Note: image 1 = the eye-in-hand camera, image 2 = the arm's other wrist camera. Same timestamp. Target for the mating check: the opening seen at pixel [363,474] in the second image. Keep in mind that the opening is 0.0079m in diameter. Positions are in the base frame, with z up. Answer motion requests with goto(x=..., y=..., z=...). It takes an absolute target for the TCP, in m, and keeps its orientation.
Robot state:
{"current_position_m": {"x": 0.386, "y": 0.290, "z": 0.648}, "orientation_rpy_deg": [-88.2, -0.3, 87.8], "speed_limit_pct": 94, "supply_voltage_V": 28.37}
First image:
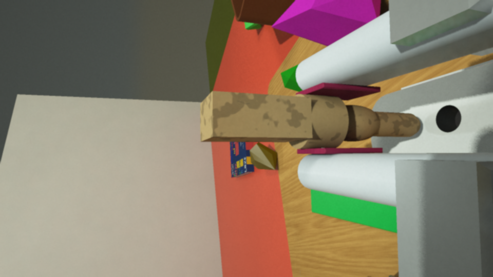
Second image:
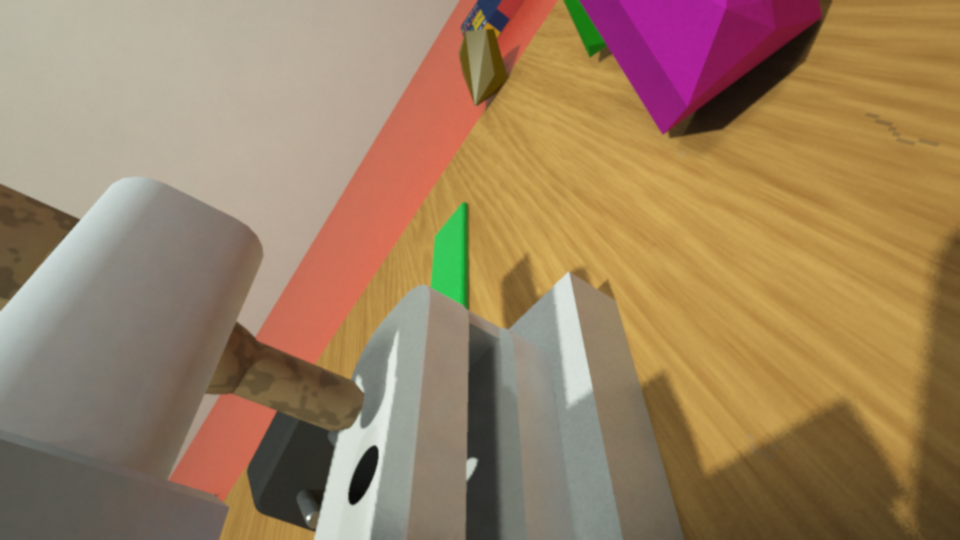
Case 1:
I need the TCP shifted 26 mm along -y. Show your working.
Now at {"x": 0.386, "y": 0.290, "z": 0.648}
Move by {"x": 0.000, "y": -0.026, "z": 0.000}
x: 0.386 + 0.000 = 0.386
y: 0.290 - 0.026 = 0.264
z: 0.648 + 0.000 = 0.648
=> goto(x=0.386, y=0.264, z=0.648)
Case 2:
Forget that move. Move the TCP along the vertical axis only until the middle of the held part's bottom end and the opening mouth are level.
goto(x=0.386, y=0.290, z=0.645)
